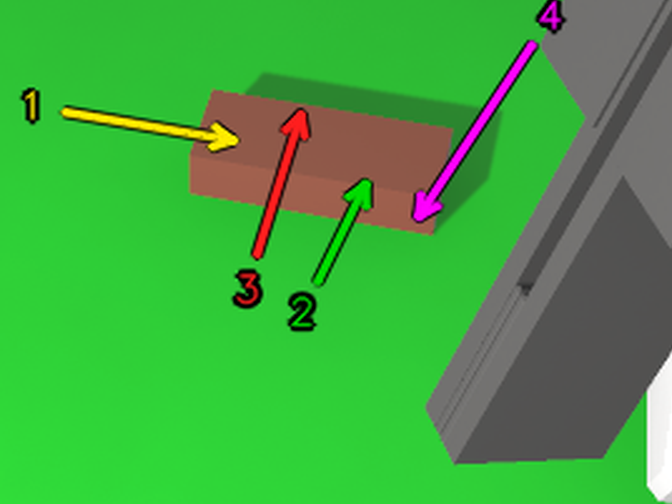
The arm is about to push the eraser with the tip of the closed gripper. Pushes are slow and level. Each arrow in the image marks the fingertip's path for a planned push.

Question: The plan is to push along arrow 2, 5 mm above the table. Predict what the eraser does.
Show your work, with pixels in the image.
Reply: The push goes from (318, 281) to (366, 183).
In the image, it goes mostly up.
The center of mass is at (320, 161). Projected to the push's height, it's at (320, 166).
The push's line passes right of the center of mass.
Pushing up, right of the center of mass, turns it counterclockwise.
Answer: It slides, and turns counterclockwise by about 30° (seen from above).
